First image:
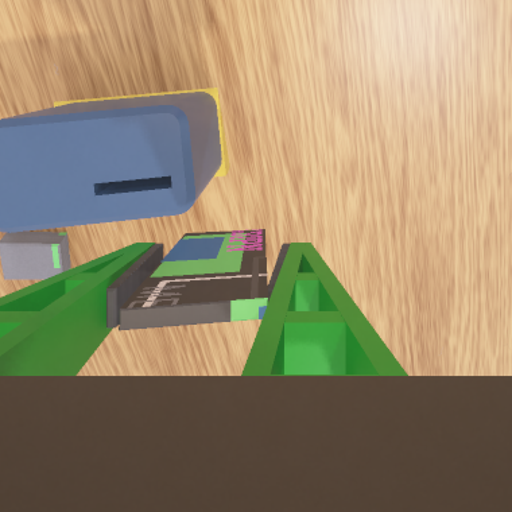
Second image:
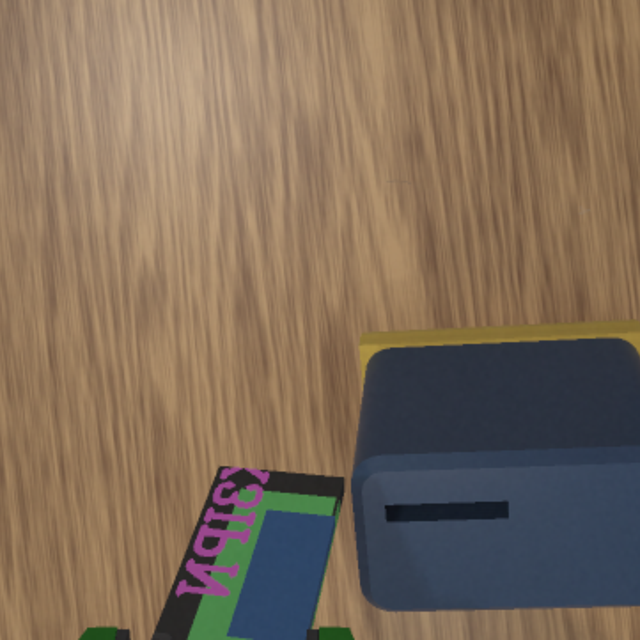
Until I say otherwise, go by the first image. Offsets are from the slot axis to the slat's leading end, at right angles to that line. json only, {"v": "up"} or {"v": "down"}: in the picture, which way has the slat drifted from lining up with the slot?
{"v": "down"}

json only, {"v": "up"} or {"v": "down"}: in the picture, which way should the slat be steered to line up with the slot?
{"v": "up"}

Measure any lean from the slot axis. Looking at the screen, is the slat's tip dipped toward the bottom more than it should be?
Yes

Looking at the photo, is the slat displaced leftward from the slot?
No

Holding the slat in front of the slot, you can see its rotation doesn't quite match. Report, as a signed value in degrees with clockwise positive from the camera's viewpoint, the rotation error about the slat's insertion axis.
+5 degrees

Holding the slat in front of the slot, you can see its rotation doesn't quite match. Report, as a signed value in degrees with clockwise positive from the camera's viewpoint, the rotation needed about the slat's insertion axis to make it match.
-5 degrees

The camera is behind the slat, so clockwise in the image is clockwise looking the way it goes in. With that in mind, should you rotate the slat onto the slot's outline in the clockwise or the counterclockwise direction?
Rotate it in the counterclockwise direction.

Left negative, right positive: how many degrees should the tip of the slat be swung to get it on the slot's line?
5°

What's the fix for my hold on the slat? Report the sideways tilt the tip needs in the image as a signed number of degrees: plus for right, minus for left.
5°
